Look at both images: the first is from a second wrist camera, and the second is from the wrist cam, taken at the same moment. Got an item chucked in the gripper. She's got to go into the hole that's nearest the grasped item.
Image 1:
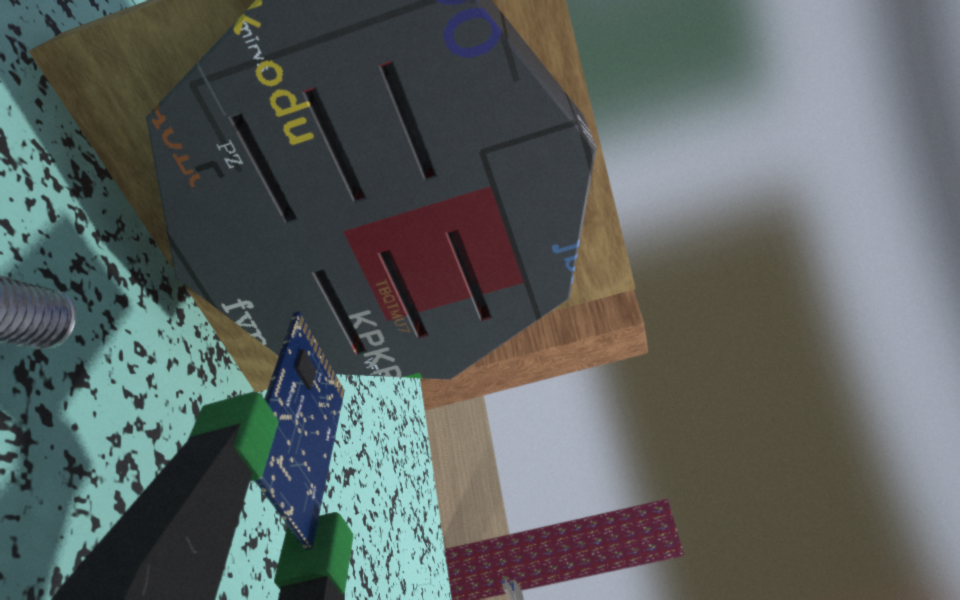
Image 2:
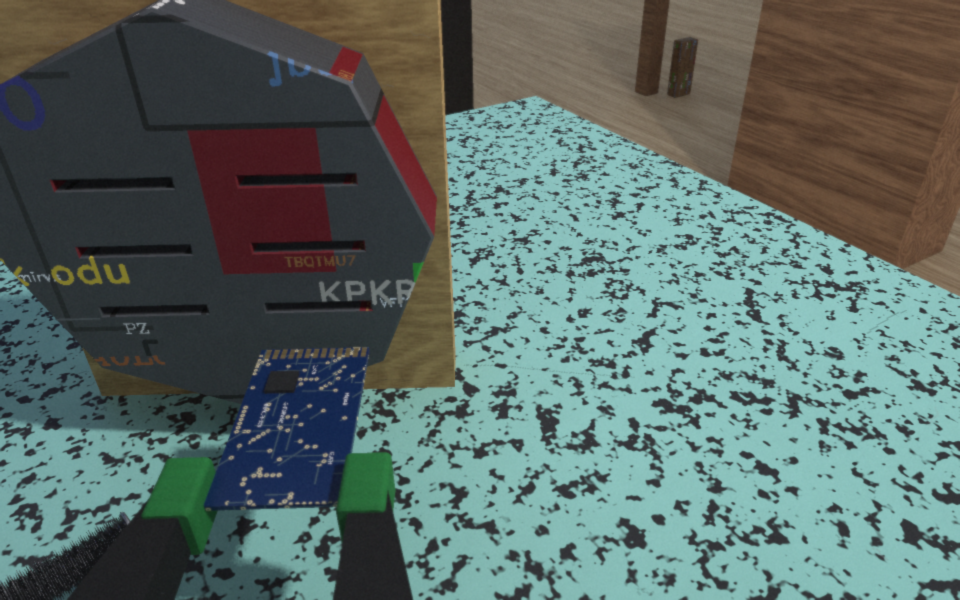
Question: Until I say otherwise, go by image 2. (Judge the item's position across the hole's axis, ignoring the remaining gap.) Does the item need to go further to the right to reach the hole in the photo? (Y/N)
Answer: N

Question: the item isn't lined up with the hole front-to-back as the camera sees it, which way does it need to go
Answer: forward, toward the camera

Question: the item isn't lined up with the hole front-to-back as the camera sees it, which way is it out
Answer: back, away from the camera

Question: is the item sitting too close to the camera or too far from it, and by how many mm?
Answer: too far from the camera, 3.4 mm
